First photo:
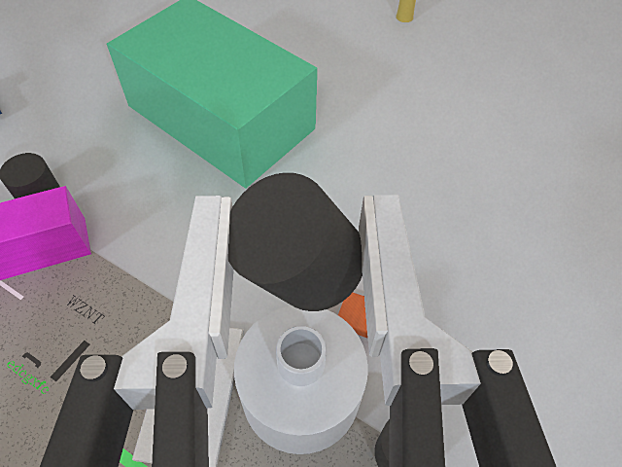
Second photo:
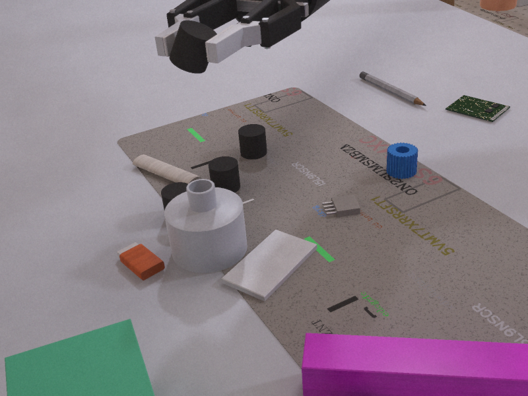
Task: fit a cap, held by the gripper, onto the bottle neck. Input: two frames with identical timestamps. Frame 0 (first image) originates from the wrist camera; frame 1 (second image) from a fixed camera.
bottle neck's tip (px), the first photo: (301, 348)
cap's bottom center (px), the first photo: (318, 262)
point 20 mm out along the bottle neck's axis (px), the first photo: (301, 329)
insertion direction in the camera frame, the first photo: [-0.02, 0.55, 0.83]
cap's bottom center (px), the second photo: (187, 63)
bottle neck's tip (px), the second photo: (200, 186)
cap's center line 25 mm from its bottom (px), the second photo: (199, 30)
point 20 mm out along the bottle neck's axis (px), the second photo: (196, 162)
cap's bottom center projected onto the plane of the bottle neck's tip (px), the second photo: (204, 177)
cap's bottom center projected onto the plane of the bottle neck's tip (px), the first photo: (311, 376)

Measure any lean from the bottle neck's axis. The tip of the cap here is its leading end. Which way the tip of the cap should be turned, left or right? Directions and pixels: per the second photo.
It should be turned to the right.

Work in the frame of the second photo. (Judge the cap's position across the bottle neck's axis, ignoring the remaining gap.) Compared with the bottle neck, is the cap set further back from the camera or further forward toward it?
Further back

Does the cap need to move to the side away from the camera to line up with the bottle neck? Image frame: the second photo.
No

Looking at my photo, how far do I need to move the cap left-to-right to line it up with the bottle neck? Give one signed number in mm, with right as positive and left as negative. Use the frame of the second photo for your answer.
-4 mm

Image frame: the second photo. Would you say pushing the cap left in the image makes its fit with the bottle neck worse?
No

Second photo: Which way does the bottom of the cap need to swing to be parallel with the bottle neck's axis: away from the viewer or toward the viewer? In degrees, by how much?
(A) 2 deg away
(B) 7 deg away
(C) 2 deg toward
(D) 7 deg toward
D

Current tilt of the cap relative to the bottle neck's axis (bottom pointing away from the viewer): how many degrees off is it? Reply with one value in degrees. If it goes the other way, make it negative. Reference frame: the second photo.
+7

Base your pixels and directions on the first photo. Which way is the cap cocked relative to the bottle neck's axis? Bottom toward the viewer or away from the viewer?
away
